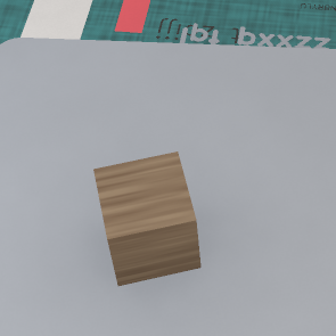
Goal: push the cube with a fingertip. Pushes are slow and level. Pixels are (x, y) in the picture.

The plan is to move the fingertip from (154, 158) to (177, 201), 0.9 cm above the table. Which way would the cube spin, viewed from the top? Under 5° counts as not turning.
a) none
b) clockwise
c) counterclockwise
b
